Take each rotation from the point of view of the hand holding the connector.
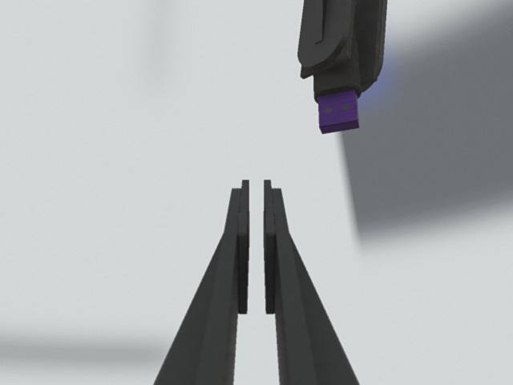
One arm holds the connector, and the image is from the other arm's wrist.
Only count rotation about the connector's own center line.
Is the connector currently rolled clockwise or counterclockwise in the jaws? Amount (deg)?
Counterclockwise, 26 degrees

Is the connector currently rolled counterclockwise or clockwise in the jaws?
Counterclockwise
